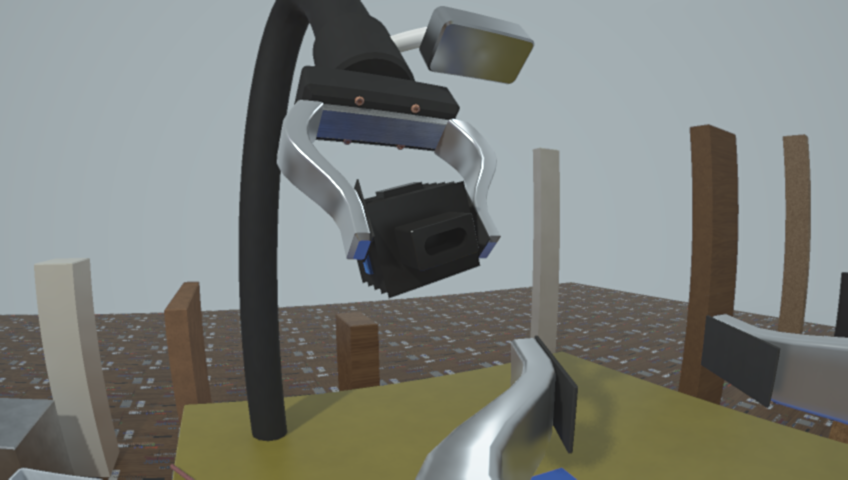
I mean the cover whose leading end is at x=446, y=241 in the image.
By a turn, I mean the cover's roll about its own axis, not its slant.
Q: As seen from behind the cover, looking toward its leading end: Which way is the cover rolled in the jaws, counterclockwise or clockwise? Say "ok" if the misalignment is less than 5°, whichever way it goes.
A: clockwise
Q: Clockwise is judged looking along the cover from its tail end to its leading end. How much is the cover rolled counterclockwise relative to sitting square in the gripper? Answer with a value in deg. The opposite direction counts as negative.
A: -17
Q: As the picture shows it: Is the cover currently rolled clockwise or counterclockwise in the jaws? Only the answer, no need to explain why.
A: counterclockwise
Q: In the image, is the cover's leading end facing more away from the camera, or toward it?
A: toward
